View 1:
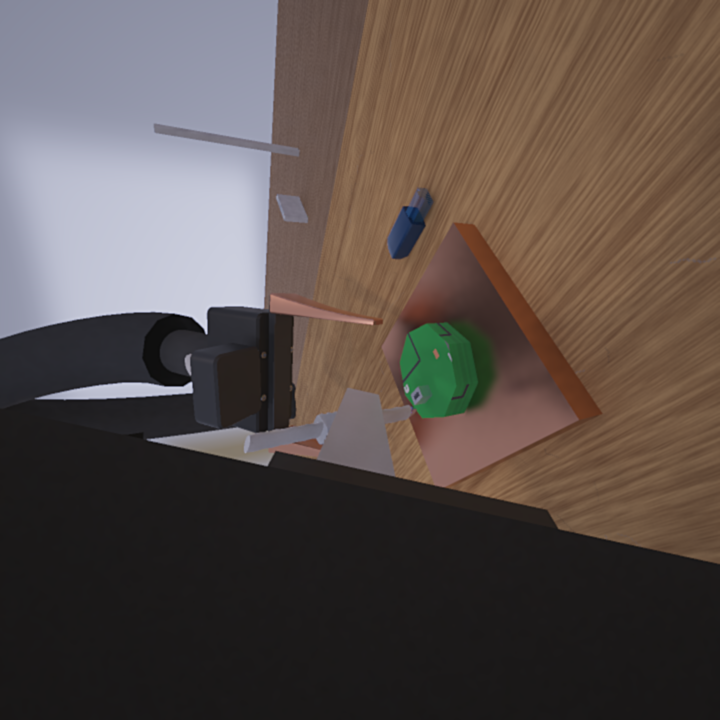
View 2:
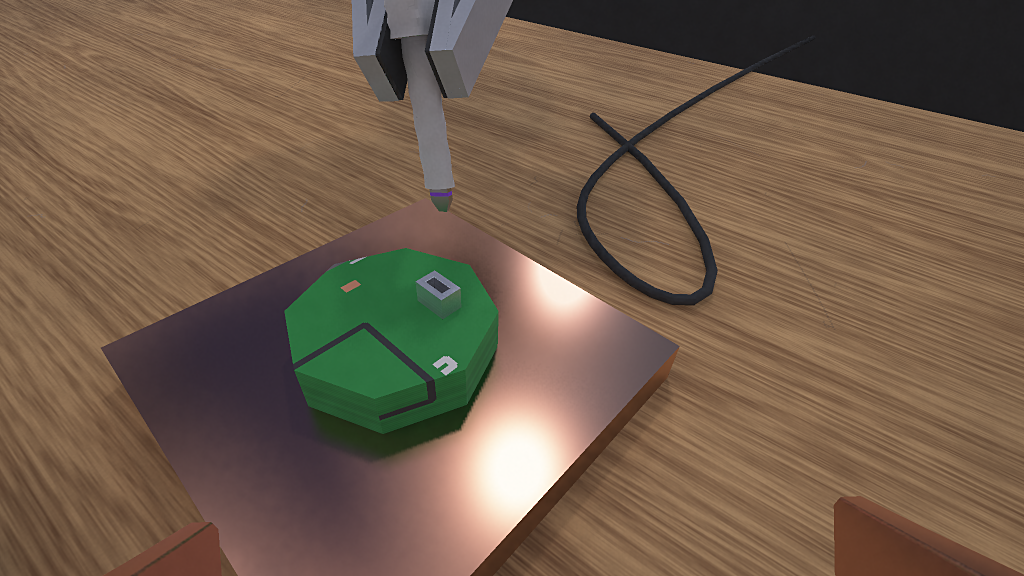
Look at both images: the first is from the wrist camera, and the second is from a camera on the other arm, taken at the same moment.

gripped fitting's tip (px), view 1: (415, 410)
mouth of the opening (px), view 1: (416, 395)
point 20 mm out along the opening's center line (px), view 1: (382, 401)
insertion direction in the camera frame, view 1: [0.90, -0.10, 0.41]
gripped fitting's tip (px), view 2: (443, 211)
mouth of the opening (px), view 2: (437, 284)
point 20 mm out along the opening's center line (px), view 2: (432, 214)
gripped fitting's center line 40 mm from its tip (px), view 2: (415, 33)
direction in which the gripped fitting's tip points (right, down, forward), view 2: [0.10, 0.90, 0.43]
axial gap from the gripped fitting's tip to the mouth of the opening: 11 mm
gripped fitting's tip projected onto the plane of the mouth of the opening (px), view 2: (445, 246)
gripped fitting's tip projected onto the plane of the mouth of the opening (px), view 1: (434, 407)
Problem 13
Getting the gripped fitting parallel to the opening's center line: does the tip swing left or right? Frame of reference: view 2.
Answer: left
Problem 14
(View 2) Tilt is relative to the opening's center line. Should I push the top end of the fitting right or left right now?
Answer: Right
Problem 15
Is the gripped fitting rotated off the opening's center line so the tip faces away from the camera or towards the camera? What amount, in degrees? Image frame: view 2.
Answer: towards, 17°
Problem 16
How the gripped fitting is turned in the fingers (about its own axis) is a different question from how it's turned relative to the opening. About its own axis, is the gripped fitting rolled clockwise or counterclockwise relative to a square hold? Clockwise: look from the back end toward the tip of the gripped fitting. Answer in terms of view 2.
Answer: clockwise
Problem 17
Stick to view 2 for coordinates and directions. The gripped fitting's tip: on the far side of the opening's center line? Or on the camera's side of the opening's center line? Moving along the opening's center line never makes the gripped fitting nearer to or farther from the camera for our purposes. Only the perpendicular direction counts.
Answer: far side
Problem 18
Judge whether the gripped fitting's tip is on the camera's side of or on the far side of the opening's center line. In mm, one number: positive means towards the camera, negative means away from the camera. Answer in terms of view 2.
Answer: -16
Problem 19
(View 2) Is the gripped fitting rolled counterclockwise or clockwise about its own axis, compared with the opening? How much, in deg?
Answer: counterclockwise, 18°
